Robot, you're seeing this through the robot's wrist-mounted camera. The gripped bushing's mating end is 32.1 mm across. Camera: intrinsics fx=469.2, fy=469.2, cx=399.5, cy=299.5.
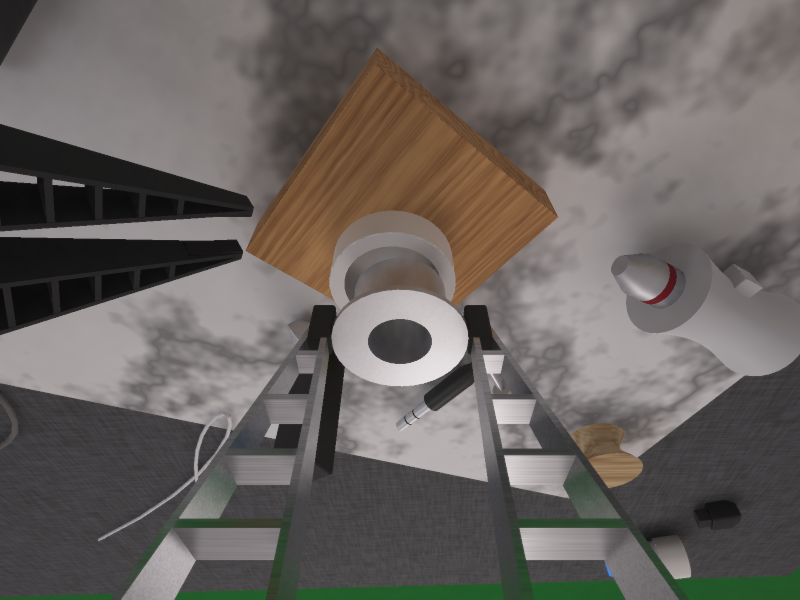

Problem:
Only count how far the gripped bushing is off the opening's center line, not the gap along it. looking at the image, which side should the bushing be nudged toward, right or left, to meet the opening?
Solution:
left
